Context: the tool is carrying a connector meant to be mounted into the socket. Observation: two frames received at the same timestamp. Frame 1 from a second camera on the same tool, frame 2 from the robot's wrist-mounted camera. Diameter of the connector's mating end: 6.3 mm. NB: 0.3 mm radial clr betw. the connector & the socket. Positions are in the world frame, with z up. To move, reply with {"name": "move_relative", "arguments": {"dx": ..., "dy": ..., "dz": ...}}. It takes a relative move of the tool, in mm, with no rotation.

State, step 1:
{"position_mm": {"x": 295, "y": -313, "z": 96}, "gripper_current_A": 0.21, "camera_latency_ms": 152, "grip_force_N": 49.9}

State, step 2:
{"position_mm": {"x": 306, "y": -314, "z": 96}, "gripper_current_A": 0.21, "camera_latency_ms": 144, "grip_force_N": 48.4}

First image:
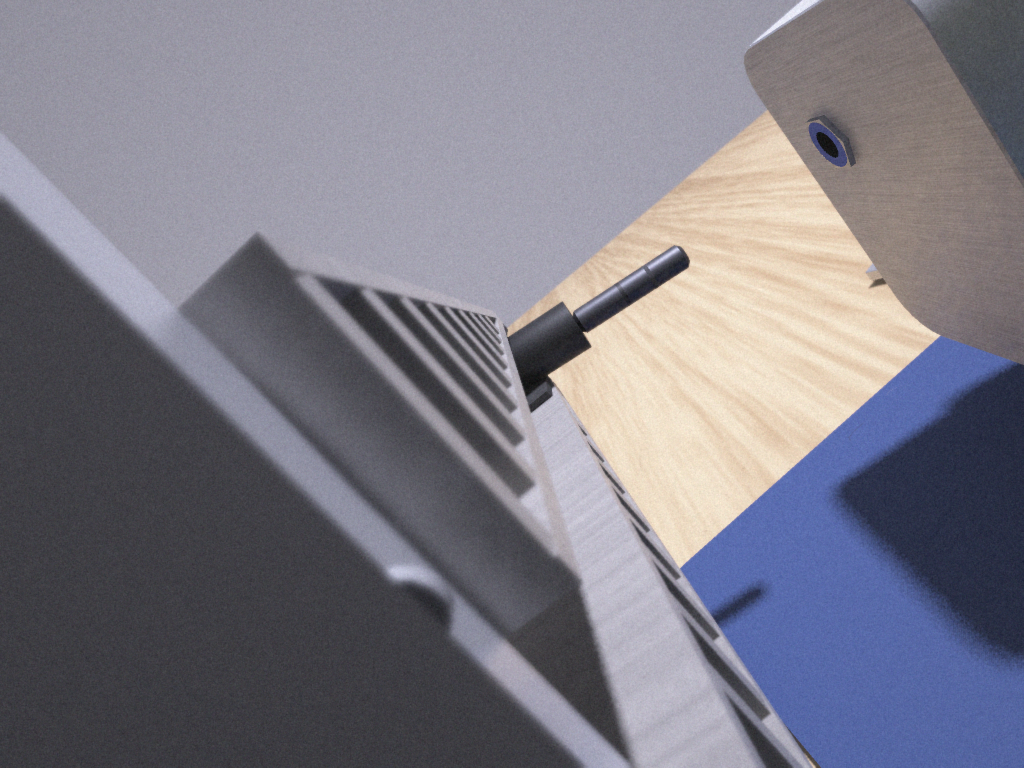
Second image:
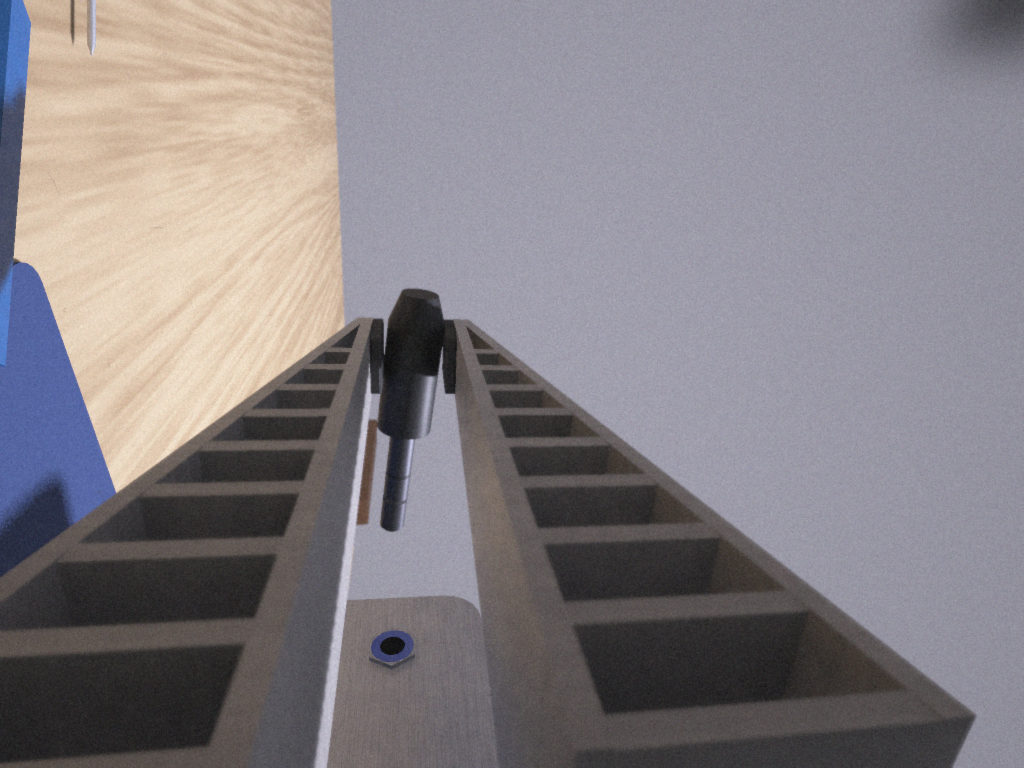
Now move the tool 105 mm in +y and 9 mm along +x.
{"name": "move_relative", "arguments": {"dx": 9, "dy": 105, "dz": 0}}

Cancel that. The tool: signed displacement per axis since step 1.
{"x": 11, "y": -1, "z": 0}
